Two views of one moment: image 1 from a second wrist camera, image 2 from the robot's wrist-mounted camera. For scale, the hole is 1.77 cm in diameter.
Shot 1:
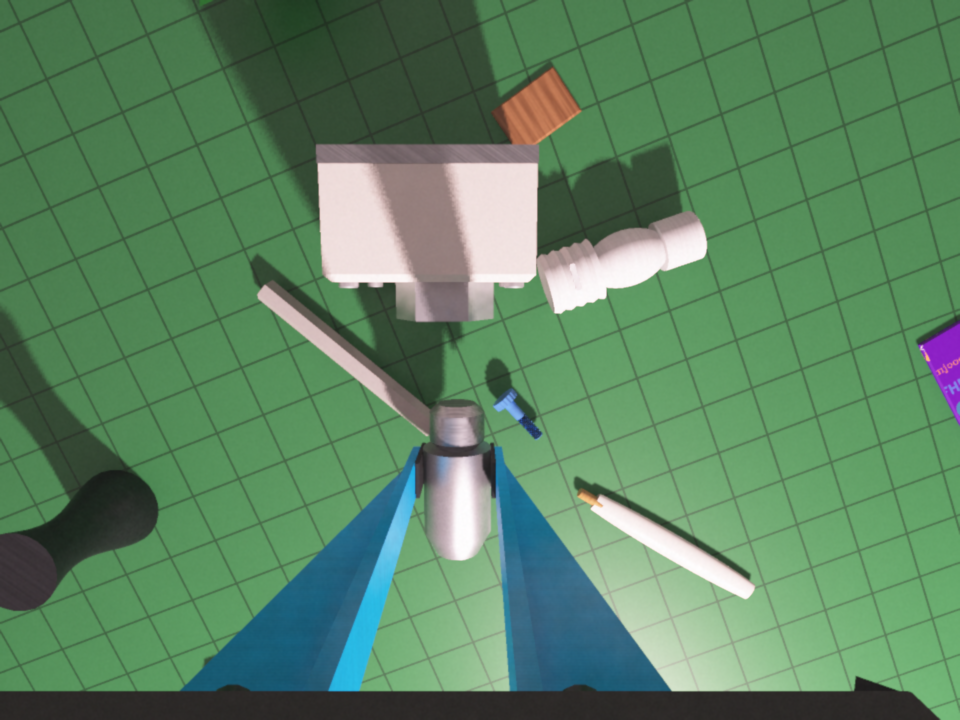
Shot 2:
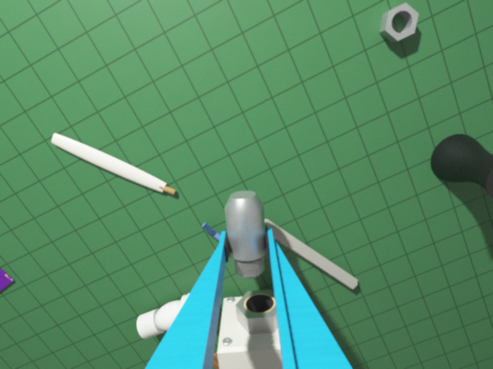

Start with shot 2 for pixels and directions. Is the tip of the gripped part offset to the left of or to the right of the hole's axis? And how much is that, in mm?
4.0 mm left

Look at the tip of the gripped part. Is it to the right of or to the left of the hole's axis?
left

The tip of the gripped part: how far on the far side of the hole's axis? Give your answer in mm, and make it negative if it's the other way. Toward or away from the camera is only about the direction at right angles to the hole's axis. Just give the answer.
-5.4
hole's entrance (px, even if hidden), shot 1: (445, 318)
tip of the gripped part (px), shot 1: (456, 403)
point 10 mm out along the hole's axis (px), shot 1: (445, 350)
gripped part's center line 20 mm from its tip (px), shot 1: (457, 464)
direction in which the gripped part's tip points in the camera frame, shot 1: [0.00, -0.99, -0.14]
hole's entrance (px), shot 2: (259, 303)
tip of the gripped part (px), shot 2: (250, 272)
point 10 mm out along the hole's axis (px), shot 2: (258, 289)
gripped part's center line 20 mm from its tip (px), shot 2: (247, 241)
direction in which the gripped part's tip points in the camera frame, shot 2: [0.08, 0.95, 0.31]
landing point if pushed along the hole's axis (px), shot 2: (253, 309)
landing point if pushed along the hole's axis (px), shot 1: (456, 319)

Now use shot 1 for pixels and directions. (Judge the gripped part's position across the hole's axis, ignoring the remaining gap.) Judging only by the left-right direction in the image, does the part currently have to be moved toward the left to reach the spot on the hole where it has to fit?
Yes

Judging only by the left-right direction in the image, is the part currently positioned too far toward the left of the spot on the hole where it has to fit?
No
